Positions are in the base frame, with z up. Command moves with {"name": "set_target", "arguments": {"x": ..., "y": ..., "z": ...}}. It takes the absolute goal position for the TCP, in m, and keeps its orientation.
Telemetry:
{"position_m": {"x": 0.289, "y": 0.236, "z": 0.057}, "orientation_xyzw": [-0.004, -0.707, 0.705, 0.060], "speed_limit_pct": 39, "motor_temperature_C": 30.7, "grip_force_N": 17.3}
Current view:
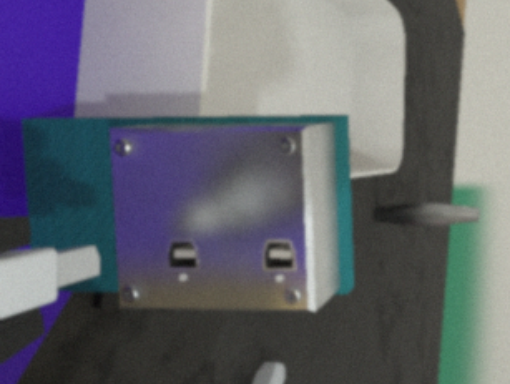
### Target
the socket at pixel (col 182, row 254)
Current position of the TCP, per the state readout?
{"x": 0.289, "y": 0.236, "z": 0.057}
